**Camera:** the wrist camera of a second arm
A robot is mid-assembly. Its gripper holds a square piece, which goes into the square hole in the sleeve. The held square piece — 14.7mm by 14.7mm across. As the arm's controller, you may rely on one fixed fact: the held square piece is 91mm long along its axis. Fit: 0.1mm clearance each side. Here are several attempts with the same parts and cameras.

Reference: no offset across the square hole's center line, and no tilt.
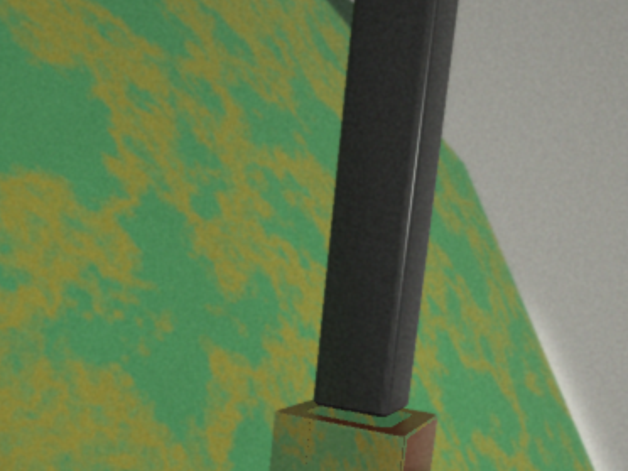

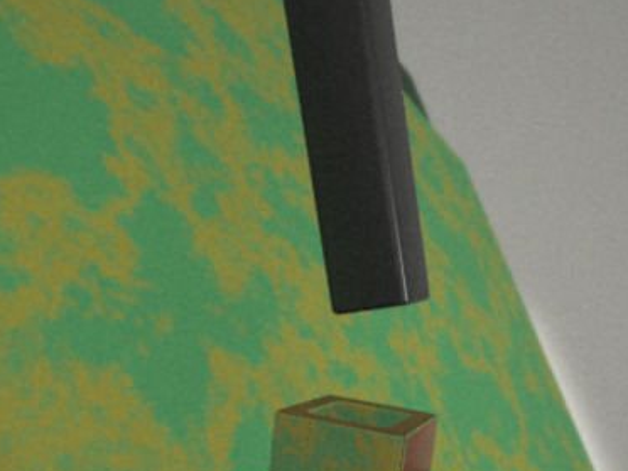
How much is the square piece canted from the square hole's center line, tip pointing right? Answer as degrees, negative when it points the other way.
15

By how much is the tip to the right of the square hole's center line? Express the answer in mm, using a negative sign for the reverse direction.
2

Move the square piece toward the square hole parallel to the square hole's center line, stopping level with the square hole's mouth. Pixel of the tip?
[370, 414]
